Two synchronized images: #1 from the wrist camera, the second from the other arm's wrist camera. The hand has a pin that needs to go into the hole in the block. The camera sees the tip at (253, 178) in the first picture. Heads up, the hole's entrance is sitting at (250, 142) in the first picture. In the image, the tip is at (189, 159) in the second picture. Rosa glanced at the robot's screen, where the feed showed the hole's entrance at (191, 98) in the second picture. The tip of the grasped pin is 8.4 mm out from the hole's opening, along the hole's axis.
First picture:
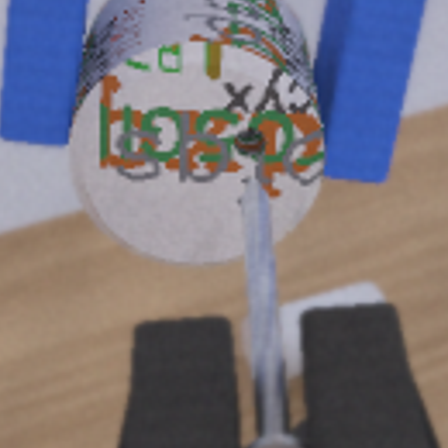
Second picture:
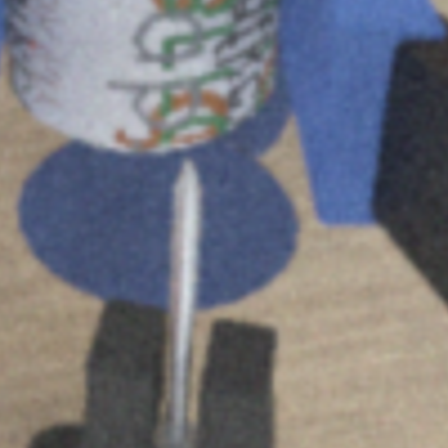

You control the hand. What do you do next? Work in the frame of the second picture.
It's lined up and straight, so slide it straight in.
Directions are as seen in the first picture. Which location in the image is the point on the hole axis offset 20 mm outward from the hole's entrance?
(257, 235)
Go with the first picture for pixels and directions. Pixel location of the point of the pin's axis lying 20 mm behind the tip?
(261, 281)
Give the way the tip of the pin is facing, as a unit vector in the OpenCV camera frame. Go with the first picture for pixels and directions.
[-0.04, -0.44, 0.90]
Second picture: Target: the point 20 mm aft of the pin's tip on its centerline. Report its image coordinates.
(183, 290)
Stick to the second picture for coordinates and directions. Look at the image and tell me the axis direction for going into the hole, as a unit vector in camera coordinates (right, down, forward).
[0.01, -0.88, -0.47]
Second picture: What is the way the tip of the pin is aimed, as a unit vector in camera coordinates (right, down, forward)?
[0.01, -0.88, -0.47]
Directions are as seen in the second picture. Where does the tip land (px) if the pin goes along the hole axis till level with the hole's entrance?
(191, 98)
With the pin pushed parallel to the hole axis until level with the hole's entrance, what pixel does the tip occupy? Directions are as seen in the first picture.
(250, 142)
